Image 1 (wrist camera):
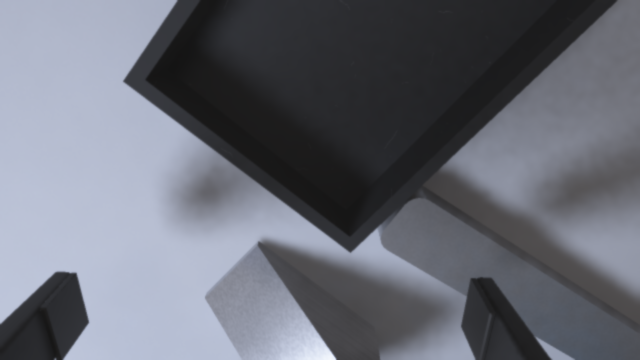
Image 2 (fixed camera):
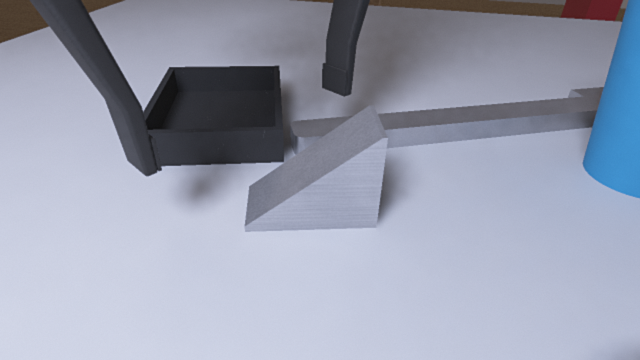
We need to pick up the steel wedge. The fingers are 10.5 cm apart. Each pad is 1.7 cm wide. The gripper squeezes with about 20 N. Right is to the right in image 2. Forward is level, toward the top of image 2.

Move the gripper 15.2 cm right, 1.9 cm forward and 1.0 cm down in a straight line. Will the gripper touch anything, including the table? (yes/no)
yes
